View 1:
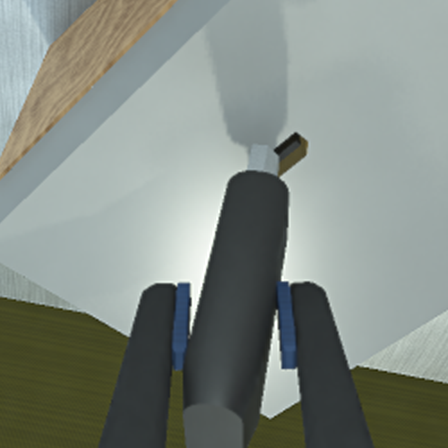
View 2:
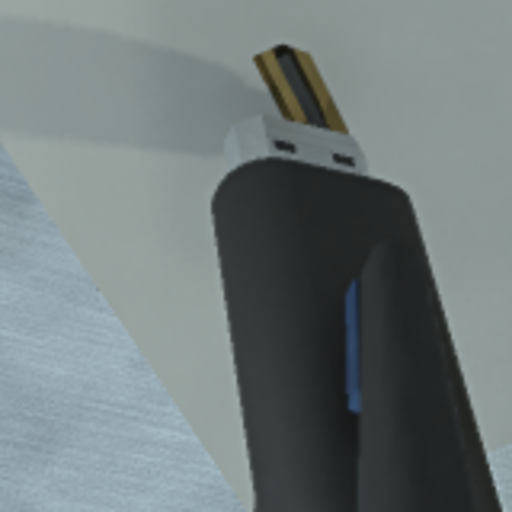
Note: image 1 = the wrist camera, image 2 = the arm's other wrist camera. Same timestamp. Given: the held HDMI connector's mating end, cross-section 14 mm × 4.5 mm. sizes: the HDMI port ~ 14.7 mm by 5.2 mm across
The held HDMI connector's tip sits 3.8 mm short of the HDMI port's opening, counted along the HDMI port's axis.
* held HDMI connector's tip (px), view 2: (297, 139)
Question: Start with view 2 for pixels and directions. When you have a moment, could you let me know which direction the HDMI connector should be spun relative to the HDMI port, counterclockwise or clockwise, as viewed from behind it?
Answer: Clockwise
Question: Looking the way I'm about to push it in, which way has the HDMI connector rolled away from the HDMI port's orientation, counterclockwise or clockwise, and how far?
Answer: Counterclockwise, 44°.
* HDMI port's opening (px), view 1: (276, 164)
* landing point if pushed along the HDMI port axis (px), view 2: (291, 119)
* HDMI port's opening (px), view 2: (305, 104)
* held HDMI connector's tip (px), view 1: (265, 174)
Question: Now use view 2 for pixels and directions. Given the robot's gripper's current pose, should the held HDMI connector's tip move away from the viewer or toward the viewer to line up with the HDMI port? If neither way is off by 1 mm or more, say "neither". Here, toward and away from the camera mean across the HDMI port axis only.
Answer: toward
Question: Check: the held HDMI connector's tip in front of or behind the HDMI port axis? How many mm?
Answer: behind, 1 mm
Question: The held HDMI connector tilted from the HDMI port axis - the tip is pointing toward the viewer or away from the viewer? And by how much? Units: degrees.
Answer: toward, 10°
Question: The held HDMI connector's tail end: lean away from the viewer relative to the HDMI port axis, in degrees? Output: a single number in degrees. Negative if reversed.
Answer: 10
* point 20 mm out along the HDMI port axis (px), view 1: (282, 241)
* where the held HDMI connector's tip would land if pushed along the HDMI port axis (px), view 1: (264, 161)
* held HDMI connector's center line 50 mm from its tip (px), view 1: (214, 433)
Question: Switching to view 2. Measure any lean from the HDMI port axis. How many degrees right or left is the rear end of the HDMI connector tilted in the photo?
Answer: 3° left.
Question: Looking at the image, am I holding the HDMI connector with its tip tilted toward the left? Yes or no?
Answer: No
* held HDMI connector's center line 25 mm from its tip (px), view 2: (341, 337)
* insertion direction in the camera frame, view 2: [-0.16, -0.52, 0.84]
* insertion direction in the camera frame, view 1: [0.01, -0.62, 0.79]
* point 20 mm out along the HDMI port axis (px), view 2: (342, 219)
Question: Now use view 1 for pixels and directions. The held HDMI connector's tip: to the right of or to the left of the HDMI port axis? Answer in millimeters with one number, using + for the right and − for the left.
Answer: -2
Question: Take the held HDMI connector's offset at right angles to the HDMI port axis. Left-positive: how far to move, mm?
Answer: -2 mm
